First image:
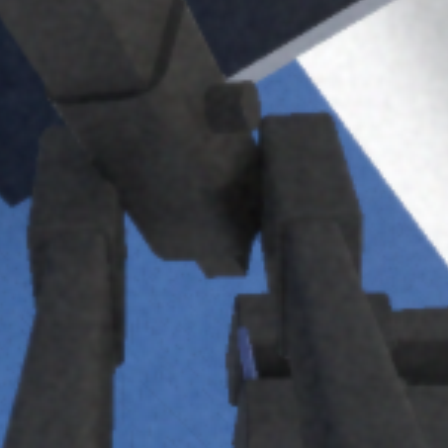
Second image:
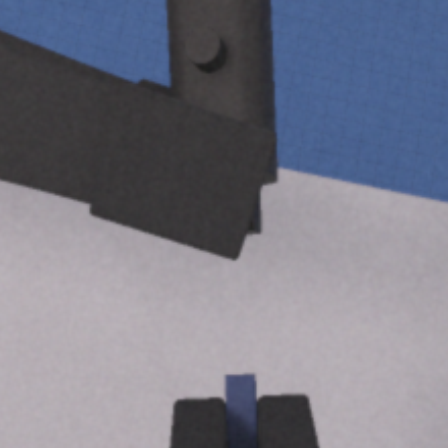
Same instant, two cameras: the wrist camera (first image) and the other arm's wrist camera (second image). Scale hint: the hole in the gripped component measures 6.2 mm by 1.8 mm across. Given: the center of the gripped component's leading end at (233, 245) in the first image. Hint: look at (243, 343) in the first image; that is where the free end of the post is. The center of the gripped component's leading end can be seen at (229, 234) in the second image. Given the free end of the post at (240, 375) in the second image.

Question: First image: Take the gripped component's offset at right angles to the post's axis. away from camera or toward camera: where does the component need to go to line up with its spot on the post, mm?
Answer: away from camera, 1 mm
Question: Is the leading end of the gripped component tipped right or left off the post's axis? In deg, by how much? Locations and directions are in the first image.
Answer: right, 11.7 deg
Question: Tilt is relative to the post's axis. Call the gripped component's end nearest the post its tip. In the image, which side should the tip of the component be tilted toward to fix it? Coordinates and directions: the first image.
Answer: Left
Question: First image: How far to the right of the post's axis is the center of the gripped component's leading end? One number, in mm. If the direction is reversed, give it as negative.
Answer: 1
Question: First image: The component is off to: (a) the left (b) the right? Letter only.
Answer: b
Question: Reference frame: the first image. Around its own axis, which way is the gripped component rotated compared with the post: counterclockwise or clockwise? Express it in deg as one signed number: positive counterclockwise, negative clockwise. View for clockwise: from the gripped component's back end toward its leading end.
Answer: -14.8
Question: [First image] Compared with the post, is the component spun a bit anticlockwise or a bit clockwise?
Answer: clockwise
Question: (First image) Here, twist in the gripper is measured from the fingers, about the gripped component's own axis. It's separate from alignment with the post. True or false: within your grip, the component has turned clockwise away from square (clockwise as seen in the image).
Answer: True
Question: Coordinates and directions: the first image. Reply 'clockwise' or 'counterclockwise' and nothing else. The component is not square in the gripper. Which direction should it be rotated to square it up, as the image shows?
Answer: counterclockwise
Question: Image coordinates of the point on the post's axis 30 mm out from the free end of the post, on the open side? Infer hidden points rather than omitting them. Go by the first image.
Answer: (216, 223)
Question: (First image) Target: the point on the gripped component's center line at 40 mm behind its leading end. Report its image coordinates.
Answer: (116, 48)
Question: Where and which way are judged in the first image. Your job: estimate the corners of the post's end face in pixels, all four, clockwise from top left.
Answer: (237, 328), (246, 326), (249, 359), (240, 360)
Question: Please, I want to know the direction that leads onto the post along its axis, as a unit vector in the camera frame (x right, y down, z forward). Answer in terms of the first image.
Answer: [0.15, 0.66, 0.74]
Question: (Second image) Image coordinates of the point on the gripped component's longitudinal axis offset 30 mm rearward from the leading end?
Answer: (222, 59)
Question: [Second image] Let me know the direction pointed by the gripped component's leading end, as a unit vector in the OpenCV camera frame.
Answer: [0.05, 1.00, 0.07]
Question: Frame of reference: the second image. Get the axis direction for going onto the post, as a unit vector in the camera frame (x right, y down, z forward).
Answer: [0.04, 0.96, 0.27]
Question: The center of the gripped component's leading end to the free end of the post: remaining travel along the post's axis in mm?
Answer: 26 mm
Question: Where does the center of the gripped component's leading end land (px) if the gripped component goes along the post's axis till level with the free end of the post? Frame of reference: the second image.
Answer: (235, 377)
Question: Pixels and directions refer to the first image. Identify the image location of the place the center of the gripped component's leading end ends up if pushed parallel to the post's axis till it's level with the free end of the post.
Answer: (254, 347)
